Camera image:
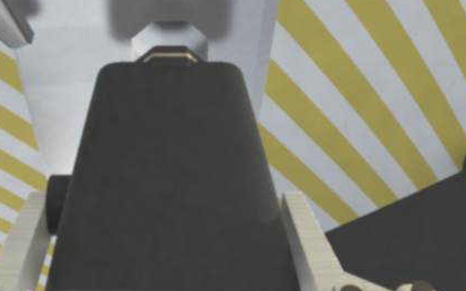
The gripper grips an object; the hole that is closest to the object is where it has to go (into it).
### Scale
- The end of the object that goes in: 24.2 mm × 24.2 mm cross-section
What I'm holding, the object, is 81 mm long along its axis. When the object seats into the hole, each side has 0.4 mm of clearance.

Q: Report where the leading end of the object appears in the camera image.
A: (169, 73)
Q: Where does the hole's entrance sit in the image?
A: (170, 51)
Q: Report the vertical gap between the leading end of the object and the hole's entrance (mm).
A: 11 mm
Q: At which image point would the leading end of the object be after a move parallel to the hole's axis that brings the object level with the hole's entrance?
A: (169, 51)
